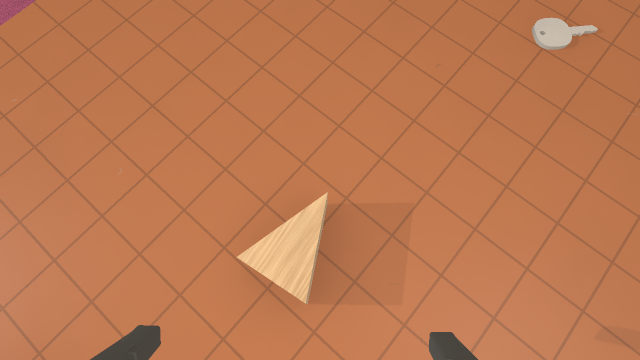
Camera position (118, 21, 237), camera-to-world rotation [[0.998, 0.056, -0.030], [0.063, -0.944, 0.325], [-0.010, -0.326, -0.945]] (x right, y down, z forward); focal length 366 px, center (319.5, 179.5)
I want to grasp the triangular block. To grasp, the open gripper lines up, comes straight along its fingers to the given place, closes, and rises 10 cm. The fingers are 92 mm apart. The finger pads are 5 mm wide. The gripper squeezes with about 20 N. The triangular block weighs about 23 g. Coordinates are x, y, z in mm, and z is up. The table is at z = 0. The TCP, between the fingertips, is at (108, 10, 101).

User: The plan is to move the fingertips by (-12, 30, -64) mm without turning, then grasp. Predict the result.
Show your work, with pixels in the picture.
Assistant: Open fingertips: (201, 264) and (372, 268)
Their height above the table: 36 mm
Way in: clear.
Between the pads: nothing. They close 9 mm short of it.
Answer: The fingers miss it, and close on air.

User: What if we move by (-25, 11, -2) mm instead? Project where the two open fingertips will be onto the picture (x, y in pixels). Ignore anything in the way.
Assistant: (100, 298) and (355, 304)

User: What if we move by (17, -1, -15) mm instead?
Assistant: (220, 337) and (463, 342)
